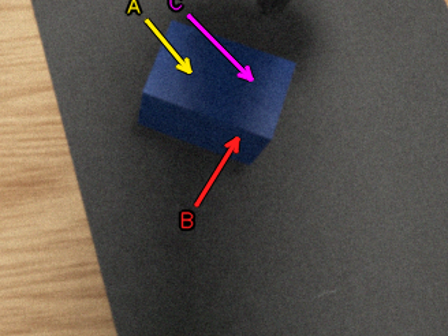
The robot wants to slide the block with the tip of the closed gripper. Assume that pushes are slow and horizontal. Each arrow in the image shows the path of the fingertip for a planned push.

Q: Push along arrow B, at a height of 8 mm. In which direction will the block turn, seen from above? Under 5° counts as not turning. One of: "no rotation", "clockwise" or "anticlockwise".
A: anticlockwise
